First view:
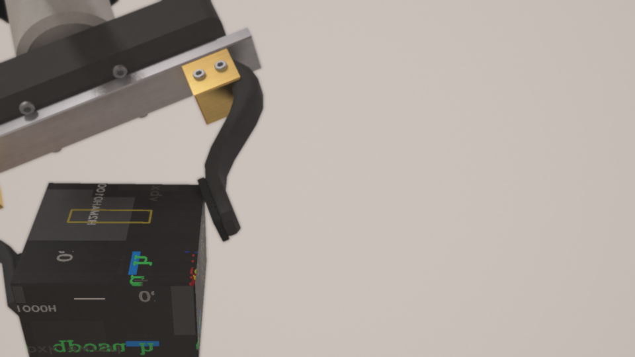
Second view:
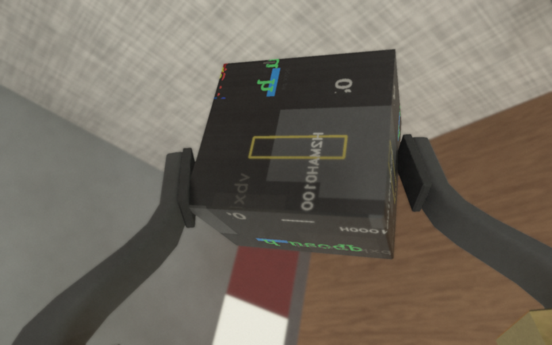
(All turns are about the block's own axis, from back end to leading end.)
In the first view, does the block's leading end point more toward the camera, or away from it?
Toward
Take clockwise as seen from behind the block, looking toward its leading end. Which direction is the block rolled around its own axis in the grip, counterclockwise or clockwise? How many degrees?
Counterclockwise, 19 deg
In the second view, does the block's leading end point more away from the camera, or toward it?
Away
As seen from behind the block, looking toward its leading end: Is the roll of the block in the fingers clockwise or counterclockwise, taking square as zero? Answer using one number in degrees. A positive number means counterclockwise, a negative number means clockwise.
19
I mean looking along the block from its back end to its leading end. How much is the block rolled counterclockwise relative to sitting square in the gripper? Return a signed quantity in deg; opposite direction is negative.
19
